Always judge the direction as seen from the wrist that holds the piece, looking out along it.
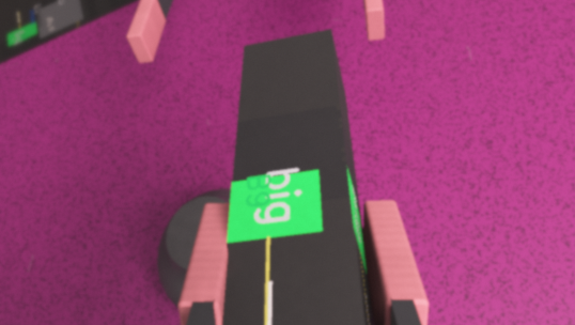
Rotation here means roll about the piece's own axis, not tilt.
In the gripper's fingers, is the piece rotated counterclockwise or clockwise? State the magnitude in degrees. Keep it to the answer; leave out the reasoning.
Counterclockwise, 11°
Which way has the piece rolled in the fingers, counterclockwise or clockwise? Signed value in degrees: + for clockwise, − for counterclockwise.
-11
